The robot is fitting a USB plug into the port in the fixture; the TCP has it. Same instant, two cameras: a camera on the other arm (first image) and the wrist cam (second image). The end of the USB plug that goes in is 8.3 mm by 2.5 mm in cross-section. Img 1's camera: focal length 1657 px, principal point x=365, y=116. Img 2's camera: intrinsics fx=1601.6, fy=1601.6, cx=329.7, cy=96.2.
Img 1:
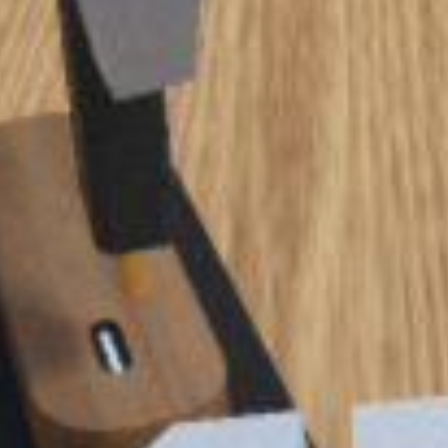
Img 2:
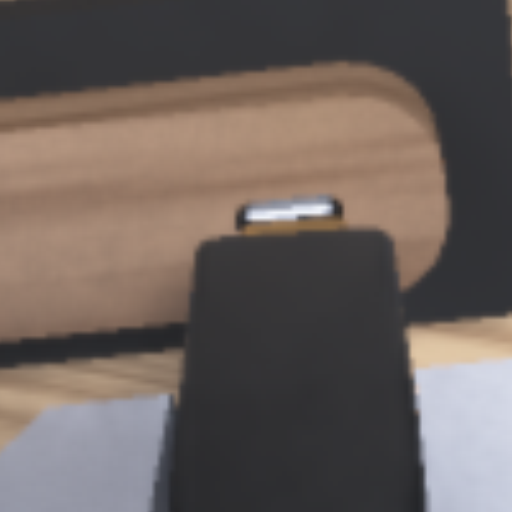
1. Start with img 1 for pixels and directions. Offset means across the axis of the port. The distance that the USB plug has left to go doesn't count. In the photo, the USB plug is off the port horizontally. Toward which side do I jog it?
The left side
